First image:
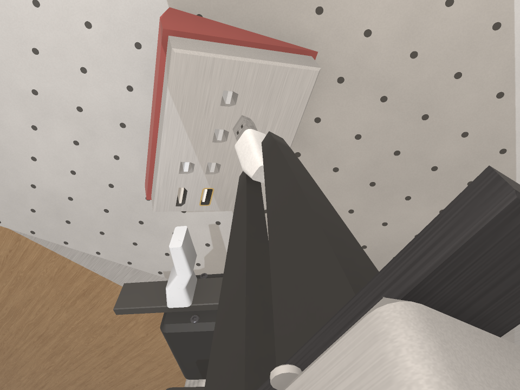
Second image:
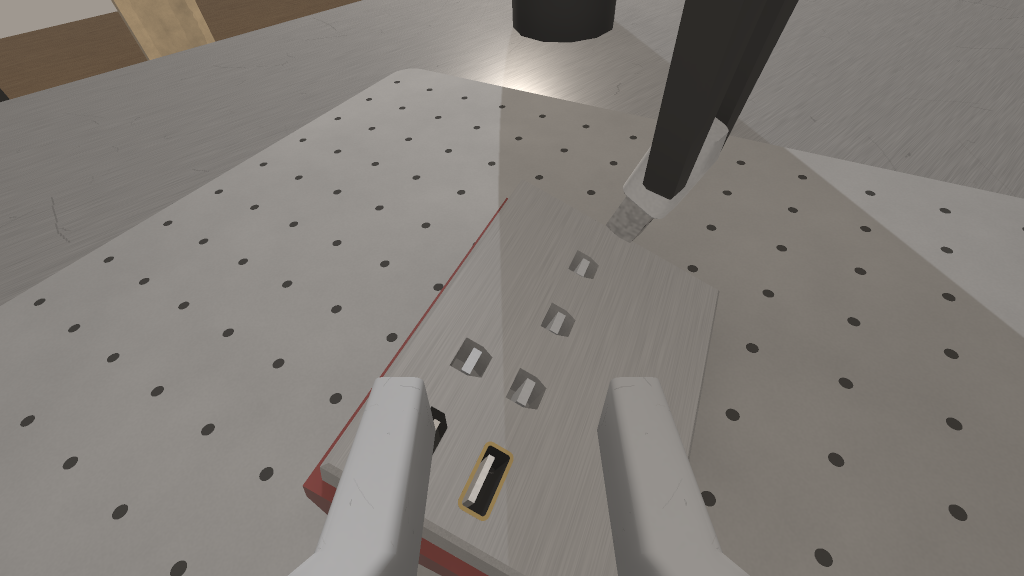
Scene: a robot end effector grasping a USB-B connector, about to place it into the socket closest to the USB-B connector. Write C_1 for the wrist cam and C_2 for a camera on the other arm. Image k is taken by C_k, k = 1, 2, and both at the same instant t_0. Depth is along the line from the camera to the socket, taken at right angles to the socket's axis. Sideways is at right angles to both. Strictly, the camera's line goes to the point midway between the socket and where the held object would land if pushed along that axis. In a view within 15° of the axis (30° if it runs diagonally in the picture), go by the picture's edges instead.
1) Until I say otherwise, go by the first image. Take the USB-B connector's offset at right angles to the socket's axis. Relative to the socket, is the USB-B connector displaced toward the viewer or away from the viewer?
Away from the viewer
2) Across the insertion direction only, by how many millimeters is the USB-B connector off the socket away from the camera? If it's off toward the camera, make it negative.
+2.0 mm
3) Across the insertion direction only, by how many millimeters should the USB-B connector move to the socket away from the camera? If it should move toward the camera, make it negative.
-2.0 mm
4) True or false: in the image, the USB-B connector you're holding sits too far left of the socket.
False
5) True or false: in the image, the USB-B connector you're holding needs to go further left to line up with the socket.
True
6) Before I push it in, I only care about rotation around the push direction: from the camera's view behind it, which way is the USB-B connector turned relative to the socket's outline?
Clockwise
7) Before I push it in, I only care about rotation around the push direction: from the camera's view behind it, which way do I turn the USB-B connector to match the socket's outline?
Counterclockwise
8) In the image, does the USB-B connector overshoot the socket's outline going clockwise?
Yes.
